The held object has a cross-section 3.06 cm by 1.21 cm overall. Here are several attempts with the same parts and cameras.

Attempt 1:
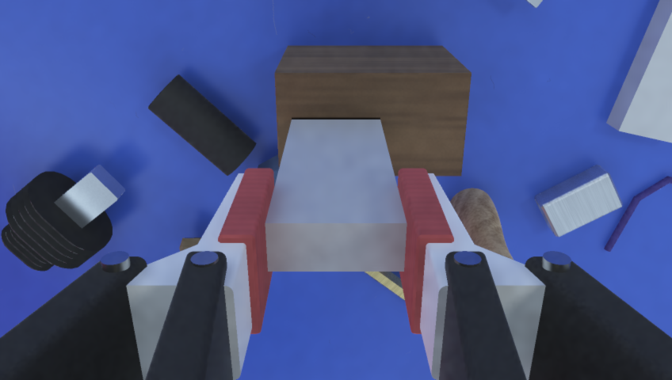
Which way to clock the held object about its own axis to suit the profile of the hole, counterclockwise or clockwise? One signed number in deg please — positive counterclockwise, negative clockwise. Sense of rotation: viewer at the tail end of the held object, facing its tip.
0
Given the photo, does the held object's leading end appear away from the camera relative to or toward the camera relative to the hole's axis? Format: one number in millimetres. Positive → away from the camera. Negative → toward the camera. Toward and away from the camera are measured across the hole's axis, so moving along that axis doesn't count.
0
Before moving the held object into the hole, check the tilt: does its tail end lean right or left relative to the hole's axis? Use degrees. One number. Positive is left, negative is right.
0
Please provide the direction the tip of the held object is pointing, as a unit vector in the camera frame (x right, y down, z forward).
[0.00, -0.40, 0.91]

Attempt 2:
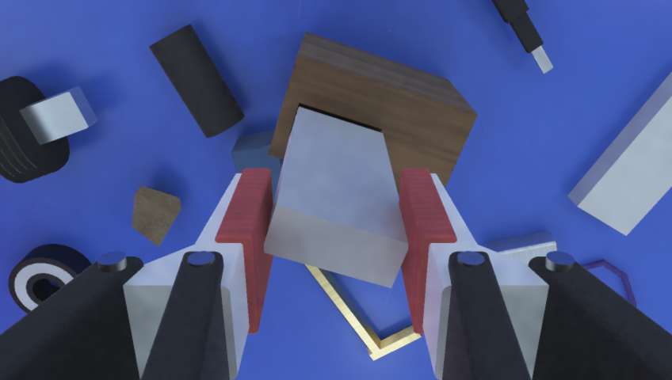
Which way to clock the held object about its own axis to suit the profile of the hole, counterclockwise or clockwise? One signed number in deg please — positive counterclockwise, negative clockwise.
0
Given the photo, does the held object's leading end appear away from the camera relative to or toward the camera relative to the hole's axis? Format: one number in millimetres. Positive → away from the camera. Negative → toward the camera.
0
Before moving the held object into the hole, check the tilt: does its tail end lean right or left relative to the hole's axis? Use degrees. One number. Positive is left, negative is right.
0
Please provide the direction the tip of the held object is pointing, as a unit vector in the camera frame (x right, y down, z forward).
[0.00, -0.41, 0.91]
